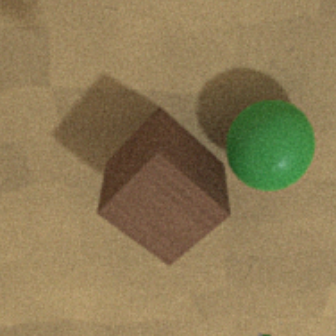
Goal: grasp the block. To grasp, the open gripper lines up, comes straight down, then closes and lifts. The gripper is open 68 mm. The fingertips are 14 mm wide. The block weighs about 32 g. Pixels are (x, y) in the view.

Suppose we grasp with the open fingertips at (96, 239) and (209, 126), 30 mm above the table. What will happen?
It's held firmly, and lifts cleanly.
